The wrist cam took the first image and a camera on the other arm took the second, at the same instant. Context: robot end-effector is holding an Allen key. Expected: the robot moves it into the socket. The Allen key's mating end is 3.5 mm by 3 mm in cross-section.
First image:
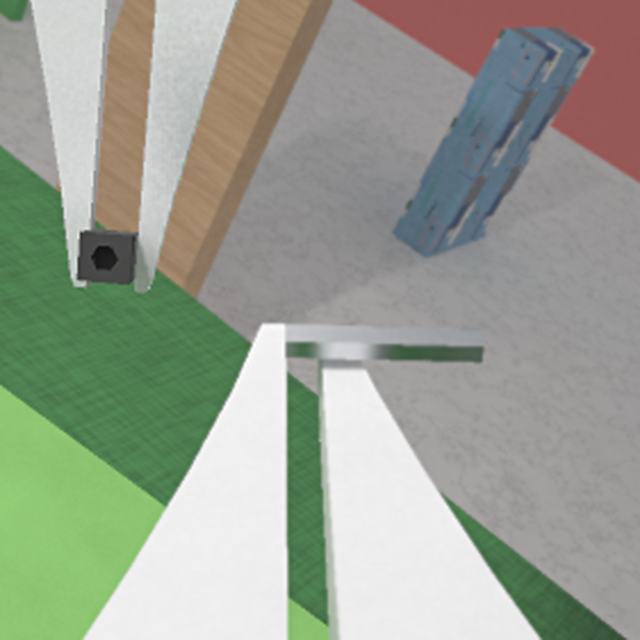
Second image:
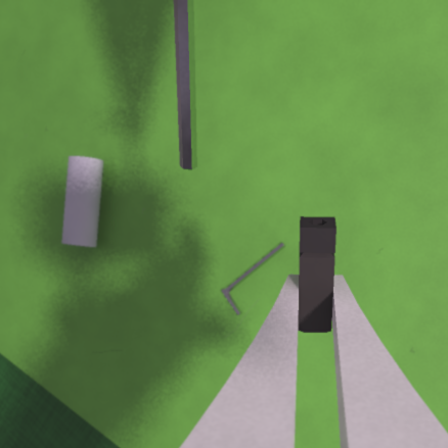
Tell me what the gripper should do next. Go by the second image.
Swing the Allen key's tail end 3 deg left and 3 deg farther from the camera, pivoting on its tip. Twist it 4 deg clockwise, as seen from its tail end. Shift the Allen key 25 mm right and 8 mm closer to the camera. Then slide it straight in.
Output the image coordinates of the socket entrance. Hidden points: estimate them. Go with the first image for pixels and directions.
x=104, y=258
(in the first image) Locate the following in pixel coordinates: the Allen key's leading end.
x=297, y=322
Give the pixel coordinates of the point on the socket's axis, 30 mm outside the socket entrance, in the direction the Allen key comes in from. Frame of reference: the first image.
x=80, y=269
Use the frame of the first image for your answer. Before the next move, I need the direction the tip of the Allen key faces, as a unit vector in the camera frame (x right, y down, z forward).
[0.04, -0.10, 0.99]
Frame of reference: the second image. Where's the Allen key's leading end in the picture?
x=188, y=167
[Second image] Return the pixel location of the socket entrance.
x=317, y=222
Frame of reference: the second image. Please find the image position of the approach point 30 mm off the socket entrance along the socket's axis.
x=323, y=53
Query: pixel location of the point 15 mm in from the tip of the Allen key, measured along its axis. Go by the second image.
x=186, y=87
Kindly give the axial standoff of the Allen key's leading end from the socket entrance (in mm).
9
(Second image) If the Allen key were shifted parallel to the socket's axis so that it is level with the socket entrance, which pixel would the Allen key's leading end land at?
x=192, y=211
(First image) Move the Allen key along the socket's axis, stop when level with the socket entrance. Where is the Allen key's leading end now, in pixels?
x=292, y=316
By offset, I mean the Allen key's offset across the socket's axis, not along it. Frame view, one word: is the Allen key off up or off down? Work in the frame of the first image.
down
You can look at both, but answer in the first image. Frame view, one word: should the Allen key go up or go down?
up
